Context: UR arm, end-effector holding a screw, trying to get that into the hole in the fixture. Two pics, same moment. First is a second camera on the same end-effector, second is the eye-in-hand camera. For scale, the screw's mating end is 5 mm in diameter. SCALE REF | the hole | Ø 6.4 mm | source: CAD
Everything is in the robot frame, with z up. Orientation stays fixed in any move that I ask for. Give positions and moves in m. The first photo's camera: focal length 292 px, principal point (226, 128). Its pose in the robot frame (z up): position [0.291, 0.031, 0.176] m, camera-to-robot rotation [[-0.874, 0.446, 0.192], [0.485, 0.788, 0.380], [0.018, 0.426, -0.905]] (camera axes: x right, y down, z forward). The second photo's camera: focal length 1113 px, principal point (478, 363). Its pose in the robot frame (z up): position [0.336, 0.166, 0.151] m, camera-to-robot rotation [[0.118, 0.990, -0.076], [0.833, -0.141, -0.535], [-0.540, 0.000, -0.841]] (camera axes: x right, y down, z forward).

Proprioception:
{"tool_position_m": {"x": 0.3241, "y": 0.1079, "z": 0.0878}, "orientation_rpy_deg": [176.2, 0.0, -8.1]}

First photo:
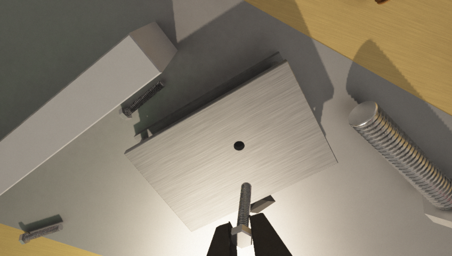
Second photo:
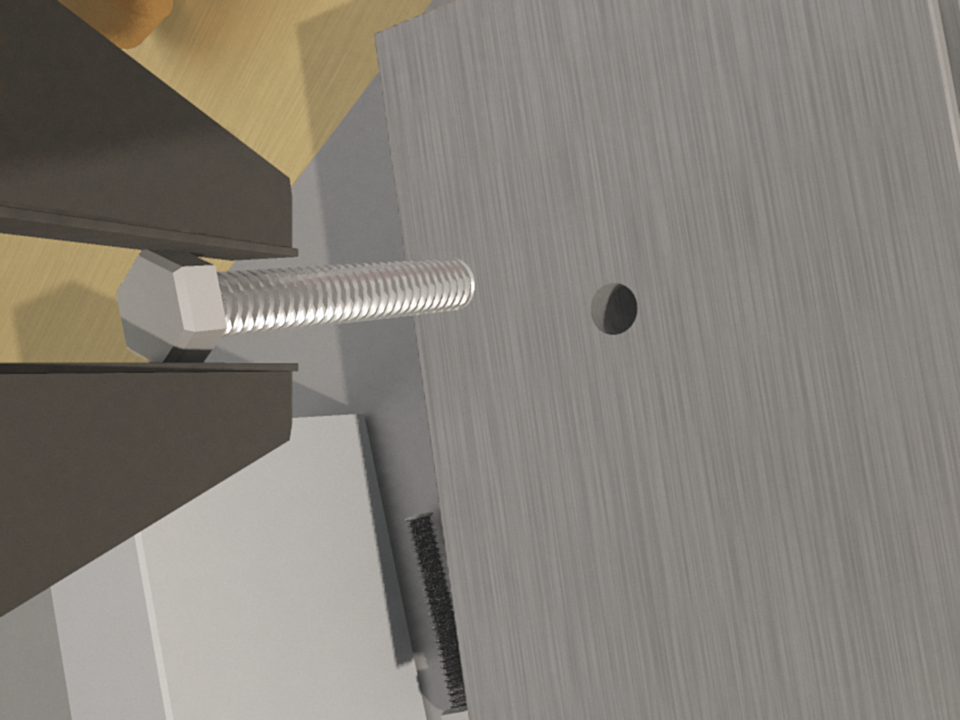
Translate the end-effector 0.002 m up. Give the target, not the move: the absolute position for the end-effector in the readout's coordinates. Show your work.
Now at {"x": 0.3241, "y": 0.1079, "z": 0.0878}
Move by {"x": 0.0000, "y": 0.0000, "z": 0.0020}
x: 0.3241 + 0.0000 = 0.3241
y: 0.1079 + 0.0000 = 0.1079
z: 0.0878 + 0.0020 = 0.0898
Answer: {"x": 0.3241, "y": 0.1079, "z": 0.0898}

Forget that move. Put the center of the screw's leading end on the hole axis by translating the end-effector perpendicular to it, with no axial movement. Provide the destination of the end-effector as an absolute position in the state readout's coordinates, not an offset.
{"x": 0.3246, "y": 0.1061, "z": 0.0878}
